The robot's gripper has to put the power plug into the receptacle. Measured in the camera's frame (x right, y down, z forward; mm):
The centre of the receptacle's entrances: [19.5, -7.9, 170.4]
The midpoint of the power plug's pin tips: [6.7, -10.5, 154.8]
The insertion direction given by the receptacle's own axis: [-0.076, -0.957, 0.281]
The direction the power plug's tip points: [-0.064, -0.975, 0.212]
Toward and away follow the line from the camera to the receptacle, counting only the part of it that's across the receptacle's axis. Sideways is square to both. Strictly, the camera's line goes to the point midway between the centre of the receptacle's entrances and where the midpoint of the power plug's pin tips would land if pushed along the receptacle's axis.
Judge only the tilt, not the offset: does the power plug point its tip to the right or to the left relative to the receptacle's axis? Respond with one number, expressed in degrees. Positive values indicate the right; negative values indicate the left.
1
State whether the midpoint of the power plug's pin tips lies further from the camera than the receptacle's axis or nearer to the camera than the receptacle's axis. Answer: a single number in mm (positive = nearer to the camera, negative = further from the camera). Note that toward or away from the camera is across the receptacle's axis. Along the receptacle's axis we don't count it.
17.0
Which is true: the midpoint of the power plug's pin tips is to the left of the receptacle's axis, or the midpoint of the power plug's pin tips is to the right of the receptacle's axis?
left
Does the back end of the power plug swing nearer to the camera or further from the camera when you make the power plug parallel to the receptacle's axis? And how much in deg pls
nearer, 4 deg
